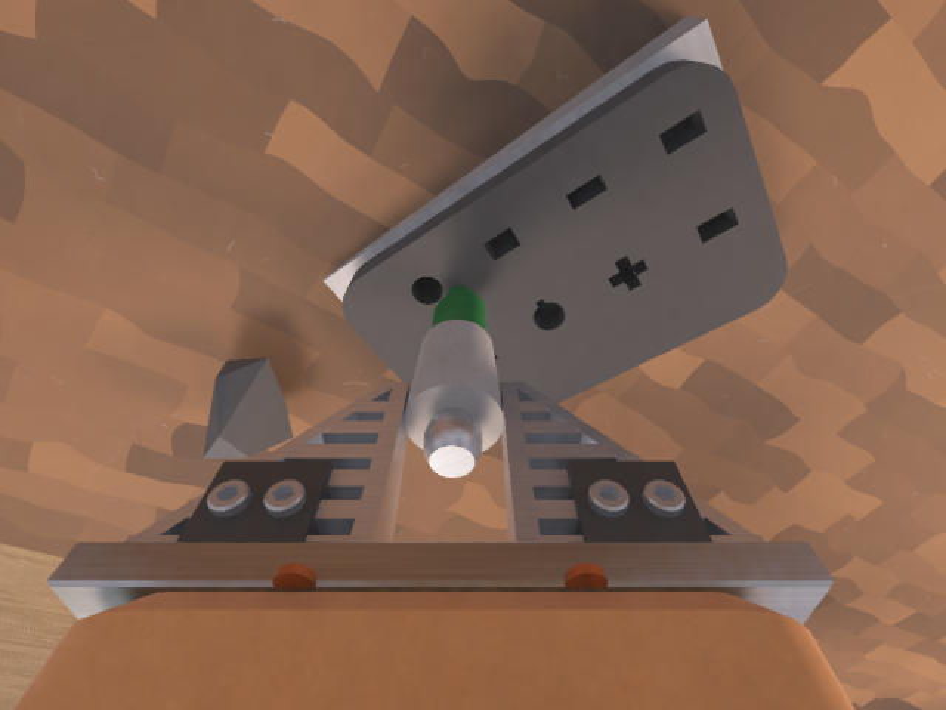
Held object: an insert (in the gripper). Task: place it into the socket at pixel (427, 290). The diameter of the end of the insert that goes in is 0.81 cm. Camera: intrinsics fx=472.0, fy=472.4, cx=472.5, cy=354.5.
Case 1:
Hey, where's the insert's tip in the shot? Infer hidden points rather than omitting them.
x=460, y=296
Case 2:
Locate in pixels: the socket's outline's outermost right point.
x=442, y=292
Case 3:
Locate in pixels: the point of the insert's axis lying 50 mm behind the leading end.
x=454, y=409
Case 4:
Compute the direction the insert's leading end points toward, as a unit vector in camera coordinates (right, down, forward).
[0.00, -0.57, 0.82]
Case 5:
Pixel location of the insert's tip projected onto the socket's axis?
x=427, y=291
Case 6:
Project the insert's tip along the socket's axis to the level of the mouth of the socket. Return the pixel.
x=460, y=295
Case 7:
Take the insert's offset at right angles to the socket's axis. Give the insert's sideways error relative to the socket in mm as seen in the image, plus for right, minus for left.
+10 mm
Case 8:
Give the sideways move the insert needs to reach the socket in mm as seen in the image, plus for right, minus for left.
-10 mm
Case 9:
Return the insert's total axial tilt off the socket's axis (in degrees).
0°
